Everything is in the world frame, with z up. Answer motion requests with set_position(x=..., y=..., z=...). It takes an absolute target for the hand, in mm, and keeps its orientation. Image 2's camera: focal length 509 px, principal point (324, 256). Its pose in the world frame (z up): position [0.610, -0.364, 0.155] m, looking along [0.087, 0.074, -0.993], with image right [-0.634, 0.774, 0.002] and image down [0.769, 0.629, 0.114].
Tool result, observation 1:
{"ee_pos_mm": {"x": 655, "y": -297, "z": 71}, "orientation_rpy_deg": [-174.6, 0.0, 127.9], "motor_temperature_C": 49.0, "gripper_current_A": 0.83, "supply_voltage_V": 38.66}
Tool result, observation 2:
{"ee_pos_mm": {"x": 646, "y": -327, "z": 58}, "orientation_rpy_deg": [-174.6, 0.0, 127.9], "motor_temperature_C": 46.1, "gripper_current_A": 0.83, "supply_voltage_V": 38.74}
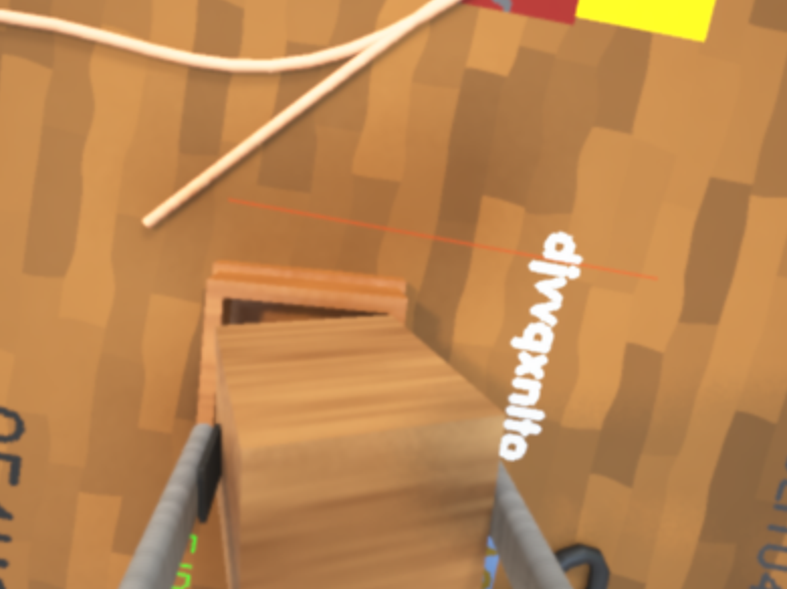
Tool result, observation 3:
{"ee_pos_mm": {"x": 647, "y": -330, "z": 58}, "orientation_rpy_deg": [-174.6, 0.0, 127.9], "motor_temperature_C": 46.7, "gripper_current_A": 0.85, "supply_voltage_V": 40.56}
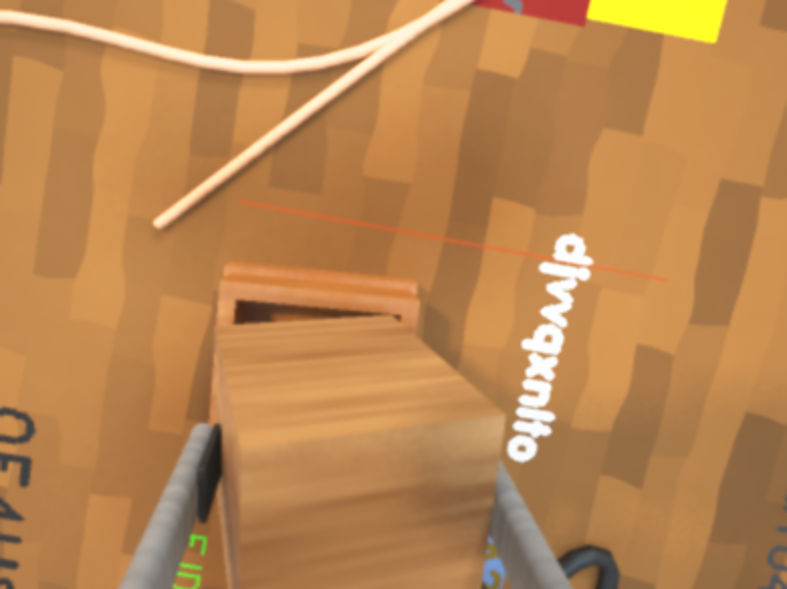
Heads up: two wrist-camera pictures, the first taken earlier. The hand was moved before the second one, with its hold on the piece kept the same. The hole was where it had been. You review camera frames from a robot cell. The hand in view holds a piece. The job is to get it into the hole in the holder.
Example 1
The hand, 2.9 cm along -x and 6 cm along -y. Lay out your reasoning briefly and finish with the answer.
Now at {"x": 647, "y": -330, "z": 58}
Move by {"x": -29, "y": -60, "z": 0}
x: 647 - 29 = 618
y: -330 - 60 = -390
z: 58 + 0 = 58
Final answer: set_position(x=618, y=-390, z=58)

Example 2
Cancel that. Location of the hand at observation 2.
{"x": 646, "y": -327, "z": 58}

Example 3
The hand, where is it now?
{"x": 647, "y": -330, "z": 58}
